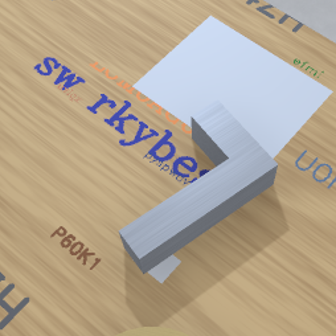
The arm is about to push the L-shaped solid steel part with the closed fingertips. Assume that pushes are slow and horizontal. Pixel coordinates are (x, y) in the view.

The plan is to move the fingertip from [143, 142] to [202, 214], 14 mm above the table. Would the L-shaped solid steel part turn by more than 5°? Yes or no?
Yes
